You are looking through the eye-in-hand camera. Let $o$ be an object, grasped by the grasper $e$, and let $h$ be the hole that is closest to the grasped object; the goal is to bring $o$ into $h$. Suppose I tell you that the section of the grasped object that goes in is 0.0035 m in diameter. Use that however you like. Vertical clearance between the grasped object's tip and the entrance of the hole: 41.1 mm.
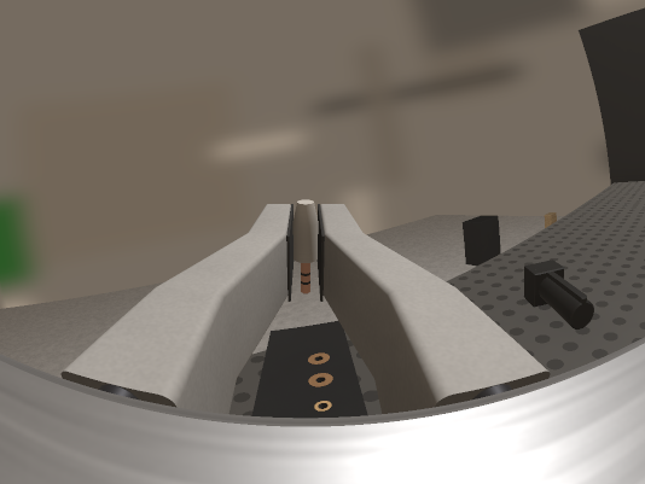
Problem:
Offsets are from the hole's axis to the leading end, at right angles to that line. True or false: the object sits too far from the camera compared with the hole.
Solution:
False
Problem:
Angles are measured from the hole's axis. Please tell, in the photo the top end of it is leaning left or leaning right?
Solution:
right
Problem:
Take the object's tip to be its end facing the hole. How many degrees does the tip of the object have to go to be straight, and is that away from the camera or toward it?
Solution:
13°, toward the camera
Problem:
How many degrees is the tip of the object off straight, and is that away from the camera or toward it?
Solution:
13°, away from the camera
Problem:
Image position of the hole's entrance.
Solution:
(320, 379)
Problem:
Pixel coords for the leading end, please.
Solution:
(305, 292)
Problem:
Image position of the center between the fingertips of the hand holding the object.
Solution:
(305, 231)
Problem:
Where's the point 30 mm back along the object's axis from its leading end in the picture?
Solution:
(305, 213)
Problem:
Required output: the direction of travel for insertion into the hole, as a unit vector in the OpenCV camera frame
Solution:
[0.17, 0.99, 0.03]
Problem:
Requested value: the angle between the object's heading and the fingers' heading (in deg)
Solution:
90°
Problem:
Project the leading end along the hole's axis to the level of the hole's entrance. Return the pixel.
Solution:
(322, 383)
